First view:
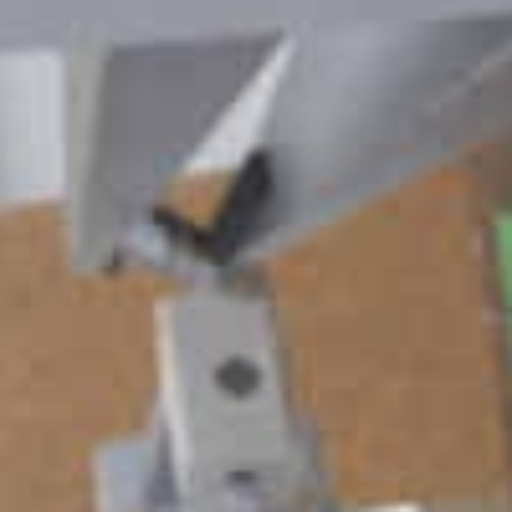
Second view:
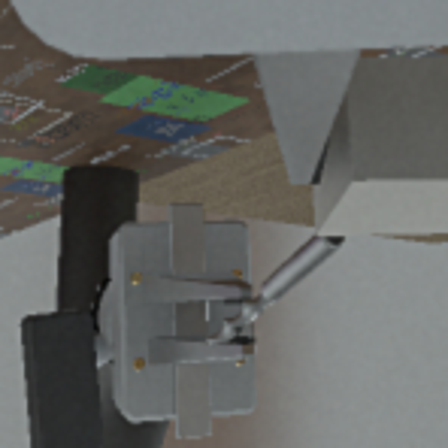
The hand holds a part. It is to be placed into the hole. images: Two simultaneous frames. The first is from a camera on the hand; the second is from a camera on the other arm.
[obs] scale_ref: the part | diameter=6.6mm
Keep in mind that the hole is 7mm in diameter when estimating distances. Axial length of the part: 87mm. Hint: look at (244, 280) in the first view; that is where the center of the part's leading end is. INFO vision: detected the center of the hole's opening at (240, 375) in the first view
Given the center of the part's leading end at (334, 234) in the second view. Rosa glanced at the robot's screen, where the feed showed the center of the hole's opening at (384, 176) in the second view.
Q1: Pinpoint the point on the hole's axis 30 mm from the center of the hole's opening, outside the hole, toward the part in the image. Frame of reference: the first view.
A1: (244, 312)
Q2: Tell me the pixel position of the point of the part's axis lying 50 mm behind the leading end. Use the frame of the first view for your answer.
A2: (194, 257)
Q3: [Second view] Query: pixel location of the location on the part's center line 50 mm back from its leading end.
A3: (256, 303)
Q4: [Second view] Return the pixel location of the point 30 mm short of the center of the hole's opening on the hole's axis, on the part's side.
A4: (354, 214)
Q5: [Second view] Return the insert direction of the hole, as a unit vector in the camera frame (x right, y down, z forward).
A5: [0.08, -0.26, -0.96]
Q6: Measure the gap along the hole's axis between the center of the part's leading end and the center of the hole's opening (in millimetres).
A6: 47 mm
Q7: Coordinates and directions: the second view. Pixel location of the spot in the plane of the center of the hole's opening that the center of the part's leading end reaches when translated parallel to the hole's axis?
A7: (375, 180)
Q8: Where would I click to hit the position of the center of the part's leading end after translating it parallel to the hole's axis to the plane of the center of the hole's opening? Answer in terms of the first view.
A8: (237, 385)
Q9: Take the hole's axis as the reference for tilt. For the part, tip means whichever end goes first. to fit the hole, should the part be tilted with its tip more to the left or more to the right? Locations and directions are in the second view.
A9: left
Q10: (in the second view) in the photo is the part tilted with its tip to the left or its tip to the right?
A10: right
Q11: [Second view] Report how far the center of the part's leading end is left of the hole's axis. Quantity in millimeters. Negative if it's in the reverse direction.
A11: 2
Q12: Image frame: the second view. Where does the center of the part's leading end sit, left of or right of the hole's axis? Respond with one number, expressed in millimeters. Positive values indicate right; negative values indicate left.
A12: -2
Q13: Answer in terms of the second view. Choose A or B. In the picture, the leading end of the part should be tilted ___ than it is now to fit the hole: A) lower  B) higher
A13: A
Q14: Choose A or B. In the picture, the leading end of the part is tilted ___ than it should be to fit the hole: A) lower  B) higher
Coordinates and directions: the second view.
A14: B
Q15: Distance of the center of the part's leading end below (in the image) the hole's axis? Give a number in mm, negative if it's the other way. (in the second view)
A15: 1
